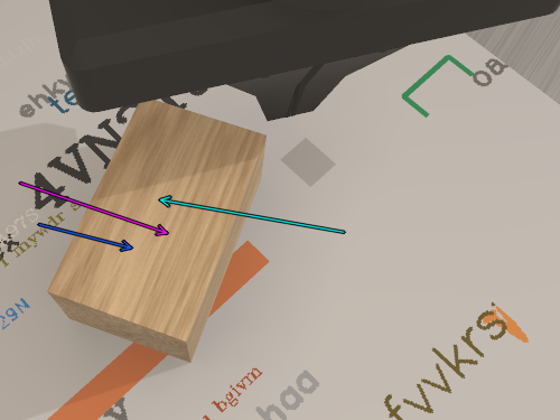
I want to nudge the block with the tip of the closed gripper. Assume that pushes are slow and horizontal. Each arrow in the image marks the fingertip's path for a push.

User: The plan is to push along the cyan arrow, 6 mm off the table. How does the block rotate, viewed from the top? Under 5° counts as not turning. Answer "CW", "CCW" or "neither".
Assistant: CCW
